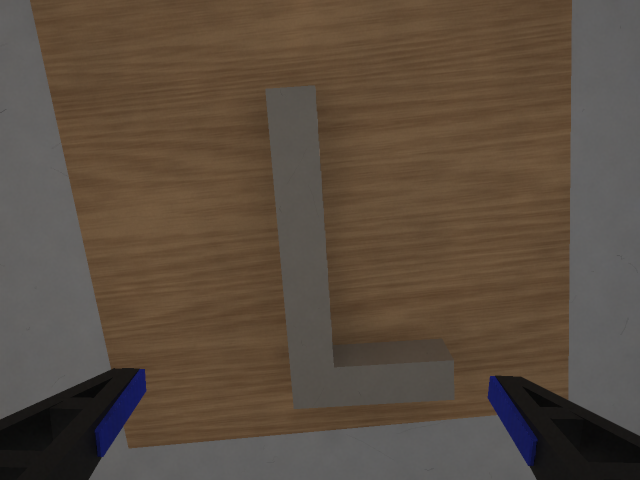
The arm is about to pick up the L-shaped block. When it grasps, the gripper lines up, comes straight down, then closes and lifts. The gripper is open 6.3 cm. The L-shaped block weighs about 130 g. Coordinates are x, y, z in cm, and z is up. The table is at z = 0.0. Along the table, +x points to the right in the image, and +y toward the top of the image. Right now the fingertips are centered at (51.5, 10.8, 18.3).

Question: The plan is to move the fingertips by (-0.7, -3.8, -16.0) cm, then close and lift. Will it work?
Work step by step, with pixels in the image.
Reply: Open fingertips: (245, 290) and (368, 292)
Their height above the table: 2.2 cm
Way in: clear.
The fingers overlap it by 0.5 cm from their tips.
Width at the pads: 2.2 cm
Once gripped, the pads press on it about 5° from head-on.
Weight: about 130 g
Center of mass: (329, 286), 1.4 cm horizontally from the middle of where it's gripped
The pads can hold that.
Answer: Yes
